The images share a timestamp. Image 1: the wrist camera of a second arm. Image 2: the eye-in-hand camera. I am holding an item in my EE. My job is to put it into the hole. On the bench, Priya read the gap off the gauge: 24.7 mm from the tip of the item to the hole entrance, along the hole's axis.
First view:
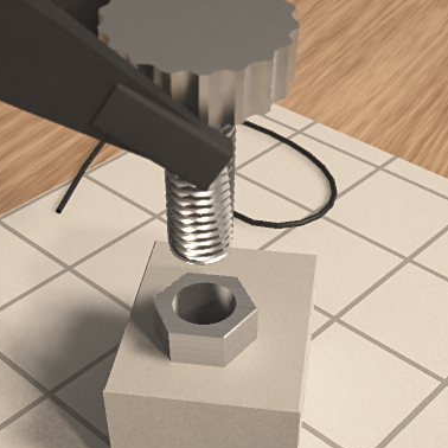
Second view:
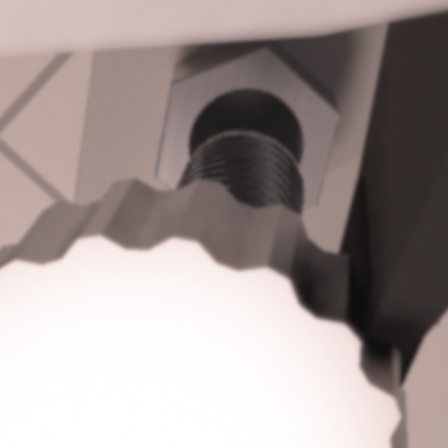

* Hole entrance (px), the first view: (204, 303)
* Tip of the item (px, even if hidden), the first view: (200, 244)
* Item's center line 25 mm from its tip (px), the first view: (199, 180)
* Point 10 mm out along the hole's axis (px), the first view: (203, 279)
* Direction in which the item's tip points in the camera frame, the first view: [-0.02, 0.65, 0.76]
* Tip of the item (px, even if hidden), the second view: (242, 189)
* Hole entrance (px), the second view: (245, 146)
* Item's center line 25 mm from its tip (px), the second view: (221, 253)
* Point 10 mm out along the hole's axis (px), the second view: (246, 164)
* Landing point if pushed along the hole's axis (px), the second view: (241, 142)
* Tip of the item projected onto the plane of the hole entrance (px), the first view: (202, 304)
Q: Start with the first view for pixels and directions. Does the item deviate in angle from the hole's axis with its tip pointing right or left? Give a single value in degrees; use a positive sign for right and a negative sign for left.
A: -1
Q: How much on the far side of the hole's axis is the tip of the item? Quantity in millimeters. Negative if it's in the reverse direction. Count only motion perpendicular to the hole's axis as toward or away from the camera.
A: -0.8
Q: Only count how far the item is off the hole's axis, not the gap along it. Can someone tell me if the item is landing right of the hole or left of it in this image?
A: It's landing left of it.
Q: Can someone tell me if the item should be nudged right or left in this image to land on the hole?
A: It should be nudged right.
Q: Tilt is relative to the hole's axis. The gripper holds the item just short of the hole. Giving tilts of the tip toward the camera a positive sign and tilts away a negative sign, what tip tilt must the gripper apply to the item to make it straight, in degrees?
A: +7°
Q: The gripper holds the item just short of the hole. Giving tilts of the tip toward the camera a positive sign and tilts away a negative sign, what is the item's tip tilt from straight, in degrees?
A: -7°
